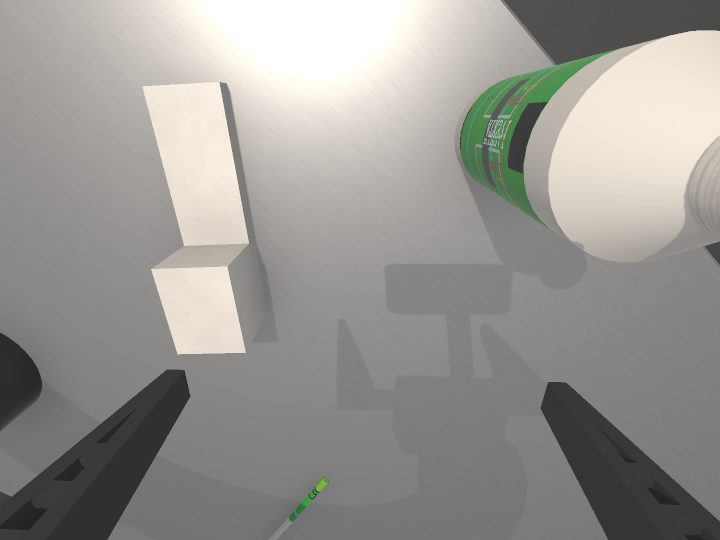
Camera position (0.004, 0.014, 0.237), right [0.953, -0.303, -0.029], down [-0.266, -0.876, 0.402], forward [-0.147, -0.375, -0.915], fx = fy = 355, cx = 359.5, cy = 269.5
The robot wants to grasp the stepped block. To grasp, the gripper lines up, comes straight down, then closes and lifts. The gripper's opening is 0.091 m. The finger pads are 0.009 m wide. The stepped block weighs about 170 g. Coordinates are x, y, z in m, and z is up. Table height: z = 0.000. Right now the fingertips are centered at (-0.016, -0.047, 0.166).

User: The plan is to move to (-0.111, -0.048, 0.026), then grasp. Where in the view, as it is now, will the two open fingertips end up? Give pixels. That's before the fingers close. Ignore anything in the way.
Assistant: (163, 268) and (300, 272)

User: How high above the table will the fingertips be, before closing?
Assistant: 0.026 m

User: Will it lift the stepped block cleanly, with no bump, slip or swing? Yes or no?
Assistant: Yes
